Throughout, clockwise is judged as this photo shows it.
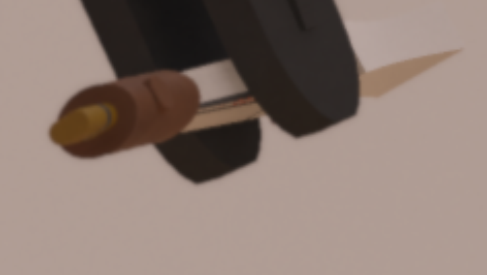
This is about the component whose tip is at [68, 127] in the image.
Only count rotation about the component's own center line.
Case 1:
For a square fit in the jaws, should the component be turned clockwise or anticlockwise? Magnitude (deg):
clockwise, 4.5°
